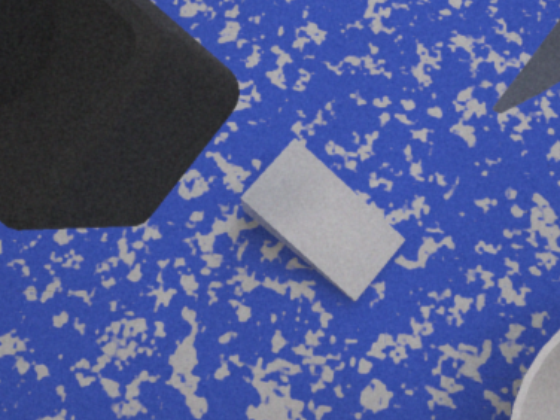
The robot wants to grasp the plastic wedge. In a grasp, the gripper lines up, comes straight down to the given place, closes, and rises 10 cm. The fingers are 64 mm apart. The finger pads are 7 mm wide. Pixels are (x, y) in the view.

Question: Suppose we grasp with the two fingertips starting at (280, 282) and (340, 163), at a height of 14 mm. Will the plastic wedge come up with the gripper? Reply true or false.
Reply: false
